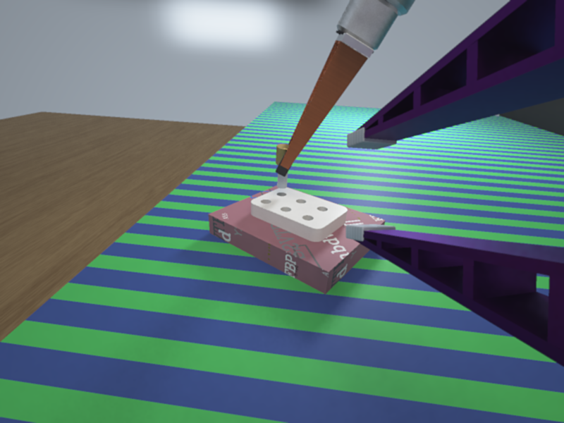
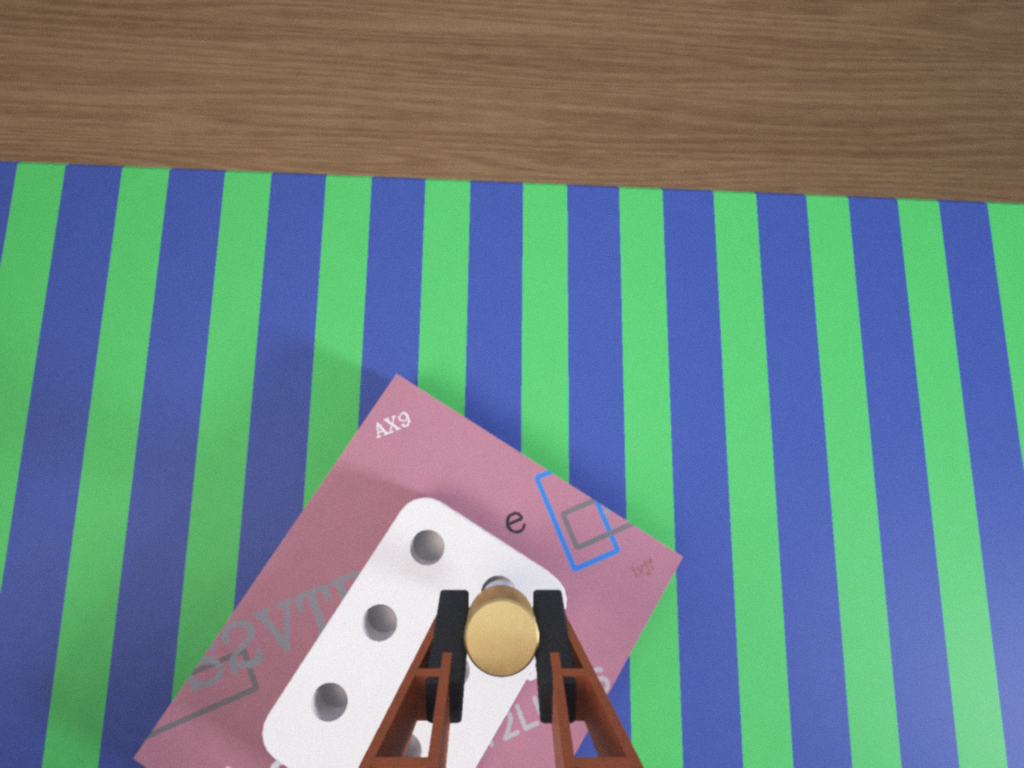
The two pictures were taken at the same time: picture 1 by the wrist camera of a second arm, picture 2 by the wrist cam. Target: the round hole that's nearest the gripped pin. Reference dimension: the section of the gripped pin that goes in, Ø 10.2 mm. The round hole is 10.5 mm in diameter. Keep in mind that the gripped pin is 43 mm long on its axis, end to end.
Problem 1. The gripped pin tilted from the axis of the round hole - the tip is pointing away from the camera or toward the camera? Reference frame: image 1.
Away
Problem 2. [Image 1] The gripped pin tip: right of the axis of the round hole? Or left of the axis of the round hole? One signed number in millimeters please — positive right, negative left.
0.0
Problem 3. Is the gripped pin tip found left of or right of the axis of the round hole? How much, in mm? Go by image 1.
0.0 mm
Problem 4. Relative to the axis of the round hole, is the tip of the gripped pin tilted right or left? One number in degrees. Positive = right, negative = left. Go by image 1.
-1
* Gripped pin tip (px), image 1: (281, 186)
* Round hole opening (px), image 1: (281, 194)
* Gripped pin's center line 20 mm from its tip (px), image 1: (283, 168)
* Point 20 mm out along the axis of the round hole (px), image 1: (282, 176)
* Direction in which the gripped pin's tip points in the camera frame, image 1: [-0.06, 0.87, 0.49]
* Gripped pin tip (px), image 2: (499, 598)
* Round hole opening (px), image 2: (498, 593)
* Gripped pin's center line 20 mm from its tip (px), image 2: (500, 614)
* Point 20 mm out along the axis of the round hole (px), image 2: (502, 606)
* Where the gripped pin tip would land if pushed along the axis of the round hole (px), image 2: (498, 593)
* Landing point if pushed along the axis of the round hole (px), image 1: (281, 194)
